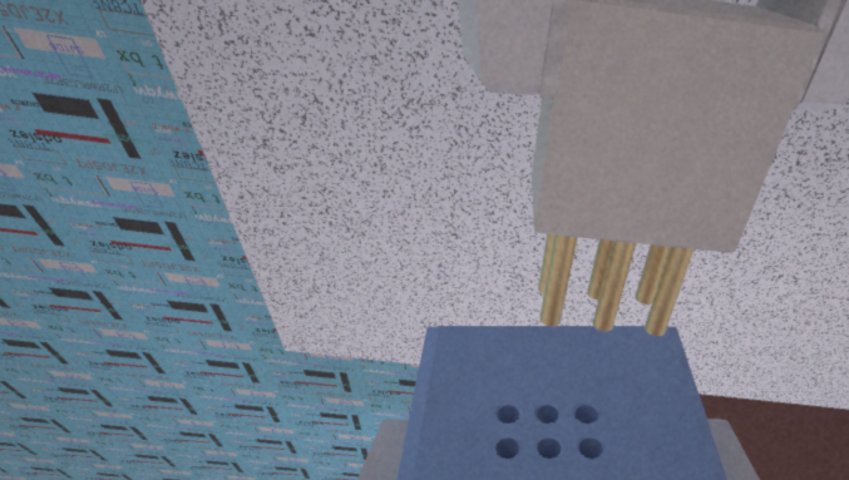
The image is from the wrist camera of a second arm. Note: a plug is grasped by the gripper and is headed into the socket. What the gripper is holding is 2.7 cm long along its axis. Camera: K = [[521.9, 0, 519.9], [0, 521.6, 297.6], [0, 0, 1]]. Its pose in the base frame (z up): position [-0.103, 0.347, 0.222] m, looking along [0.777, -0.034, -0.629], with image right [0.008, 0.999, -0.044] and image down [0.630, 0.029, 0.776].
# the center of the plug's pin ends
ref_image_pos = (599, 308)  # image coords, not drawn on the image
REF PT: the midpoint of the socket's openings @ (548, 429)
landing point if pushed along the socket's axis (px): (583, 431)
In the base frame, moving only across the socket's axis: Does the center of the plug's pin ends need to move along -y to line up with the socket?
yes
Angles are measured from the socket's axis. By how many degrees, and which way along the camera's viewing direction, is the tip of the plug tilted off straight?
6° toward the camera
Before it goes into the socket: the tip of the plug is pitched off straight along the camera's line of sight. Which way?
Toward the lens
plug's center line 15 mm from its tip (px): (635, 164)
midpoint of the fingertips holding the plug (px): (654, 91)
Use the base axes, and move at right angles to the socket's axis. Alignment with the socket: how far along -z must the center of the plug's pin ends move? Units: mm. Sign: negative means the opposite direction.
0.2
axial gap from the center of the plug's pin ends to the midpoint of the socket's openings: 20.5 mm
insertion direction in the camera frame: [0.00, 0.76, 0.65]
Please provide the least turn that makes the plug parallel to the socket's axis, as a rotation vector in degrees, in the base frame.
[-1, 5, 6]
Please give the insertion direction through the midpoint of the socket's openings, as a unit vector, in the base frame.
[0.98, 0.00, 0.19]
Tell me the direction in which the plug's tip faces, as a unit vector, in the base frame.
[0.96, -0.11, 0.27]
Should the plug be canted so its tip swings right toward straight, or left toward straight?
Right
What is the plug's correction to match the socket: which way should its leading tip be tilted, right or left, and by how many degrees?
Right, 6 degrees
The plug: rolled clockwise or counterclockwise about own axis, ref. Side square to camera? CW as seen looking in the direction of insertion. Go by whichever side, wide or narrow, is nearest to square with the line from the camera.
counterclockwise
